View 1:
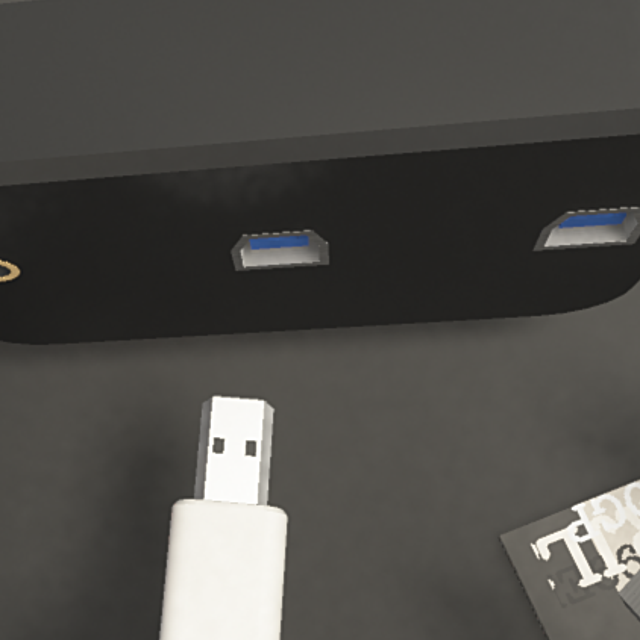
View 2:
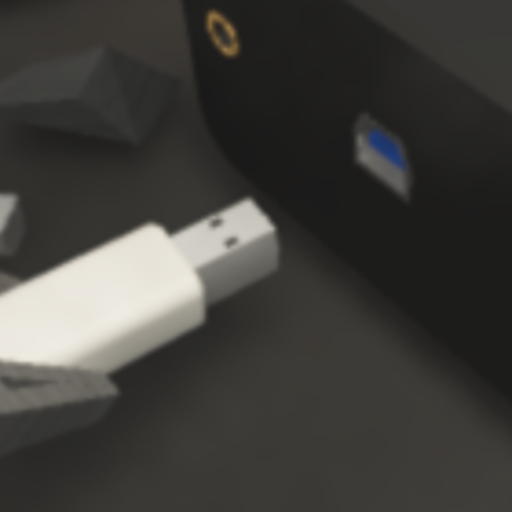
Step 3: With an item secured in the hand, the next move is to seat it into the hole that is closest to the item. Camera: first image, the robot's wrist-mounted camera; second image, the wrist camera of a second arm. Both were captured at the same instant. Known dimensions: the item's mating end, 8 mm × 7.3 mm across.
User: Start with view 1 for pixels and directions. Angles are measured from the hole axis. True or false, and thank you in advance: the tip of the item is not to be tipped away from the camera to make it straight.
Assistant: True
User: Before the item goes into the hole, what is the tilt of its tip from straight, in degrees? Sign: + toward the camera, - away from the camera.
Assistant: -2°
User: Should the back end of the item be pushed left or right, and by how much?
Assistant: Right, 6°
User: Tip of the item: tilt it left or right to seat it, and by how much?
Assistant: Left by 6°
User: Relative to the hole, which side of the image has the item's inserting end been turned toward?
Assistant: Right
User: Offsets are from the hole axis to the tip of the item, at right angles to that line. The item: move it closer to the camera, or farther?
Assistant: Closer
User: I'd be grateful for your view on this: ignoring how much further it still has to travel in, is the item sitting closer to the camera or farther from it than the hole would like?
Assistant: farther
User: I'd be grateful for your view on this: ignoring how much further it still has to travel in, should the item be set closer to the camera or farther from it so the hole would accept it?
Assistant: closer
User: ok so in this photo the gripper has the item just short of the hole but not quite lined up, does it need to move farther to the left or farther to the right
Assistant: farther to the right
